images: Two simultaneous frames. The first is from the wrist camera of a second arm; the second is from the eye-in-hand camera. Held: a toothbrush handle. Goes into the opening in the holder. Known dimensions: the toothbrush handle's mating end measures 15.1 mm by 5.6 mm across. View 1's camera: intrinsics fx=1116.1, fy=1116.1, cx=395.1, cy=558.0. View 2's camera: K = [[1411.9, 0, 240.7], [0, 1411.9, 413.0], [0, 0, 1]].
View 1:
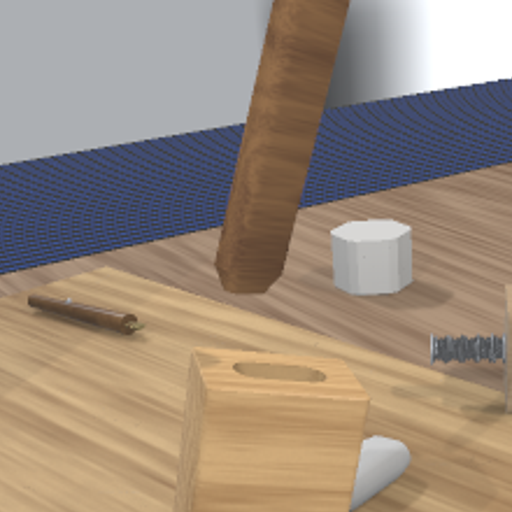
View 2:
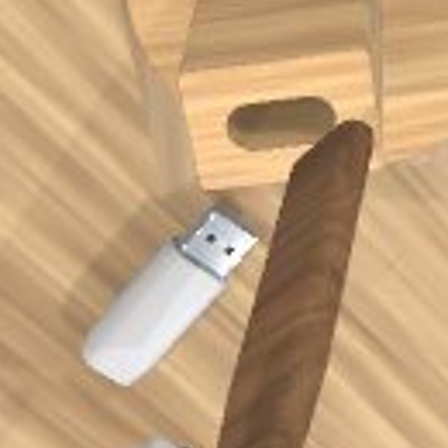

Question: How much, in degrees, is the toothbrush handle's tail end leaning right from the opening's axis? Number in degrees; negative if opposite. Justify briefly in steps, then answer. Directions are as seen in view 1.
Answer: Leading end at [243, 291]
30 mm back along its center line: [285, 114]
If it were straight, that would be at [266, 110]
The difference has a component of 18.9 px right
At about 6.21 px/mm, that's 18.9 / 6.21 = 3.0 mm
Its tail end leans asin(3.0 / 30) = 6° that way, so its leading end points left
=> 6
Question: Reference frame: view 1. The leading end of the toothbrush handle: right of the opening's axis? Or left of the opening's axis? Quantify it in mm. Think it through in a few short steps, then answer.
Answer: Leading end at [243, 291], opening at [280, 372]
Gap along the axis ≈ 15.7 mm
Pushed straight in, it lands at [232, 376]
Its miss has a component of 46.4 px left
Scale that way ≈ 5.49 px/mm
Offset = 46.4 / 5.49 = 8.5 mm
=> Left, 8.5 mm
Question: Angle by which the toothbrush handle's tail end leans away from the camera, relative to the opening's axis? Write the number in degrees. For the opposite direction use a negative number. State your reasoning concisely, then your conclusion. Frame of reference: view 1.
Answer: If it were straight, the toothbrush handle would be seen about 74° from end-on
It's seen about 78° from end-on
Its tail end leans 78 - 74 = 4° away from the camera, so its leading end points towards the camera
=> 4
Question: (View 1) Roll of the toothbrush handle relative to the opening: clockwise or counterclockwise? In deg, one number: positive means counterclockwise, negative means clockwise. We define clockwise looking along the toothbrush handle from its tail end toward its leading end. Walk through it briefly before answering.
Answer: Across its leading end, its midline runs from [236, 287] to [250, 294]
Matched to the opening, that would run from [241, 288] to [245, 293]
So it's rolled about 37° counterclockwise
=> 37
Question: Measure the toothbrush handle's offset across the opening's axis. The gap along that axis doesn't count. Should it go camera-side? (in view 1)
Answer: No.
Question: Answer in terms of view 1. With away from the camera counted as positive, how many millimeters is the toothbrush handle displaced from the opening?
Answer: -6.4 mm
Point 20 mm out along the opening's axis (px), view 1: [295, 266]
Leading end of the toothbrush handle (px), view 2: [335, 140]
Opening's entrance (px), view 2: [281, 124]
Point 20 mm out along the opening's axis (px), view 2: [274, 187]
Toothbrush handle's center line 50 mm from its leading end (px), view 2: [283, 354]
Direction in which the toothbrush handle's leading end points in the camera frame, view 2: [0.18, -0.66, 0.73]
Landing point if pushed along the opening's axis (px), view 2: [337, 92]
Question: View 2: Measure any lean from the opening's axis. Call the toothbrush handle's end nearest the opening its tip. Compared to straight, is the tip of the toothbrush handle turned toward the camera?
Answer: Yes
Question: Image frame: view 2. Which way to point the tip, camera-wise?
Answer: Away from the camera.
